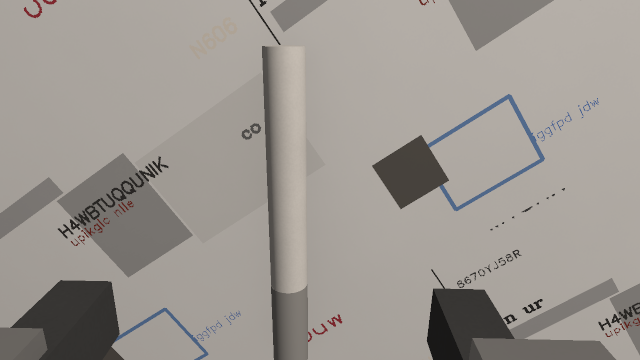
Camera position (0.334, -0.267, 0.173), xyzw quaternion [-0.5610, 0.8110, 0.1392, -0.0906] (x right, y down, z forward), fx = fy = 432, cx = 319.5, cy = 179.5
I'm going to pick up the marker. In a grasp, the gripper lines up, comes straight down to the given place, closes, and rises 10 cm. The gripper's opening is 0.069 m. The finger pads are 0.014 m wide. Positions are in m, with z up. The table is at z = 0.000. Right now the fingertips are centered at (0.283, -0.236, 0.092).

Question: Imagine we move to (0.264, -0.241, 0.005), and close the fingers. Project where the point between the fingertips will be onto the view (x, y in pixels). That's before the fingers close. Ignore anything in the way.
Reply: (324, 217)

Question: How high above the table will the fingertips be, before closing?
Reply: 0.005 m

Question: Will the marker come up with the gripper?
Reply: Yes.
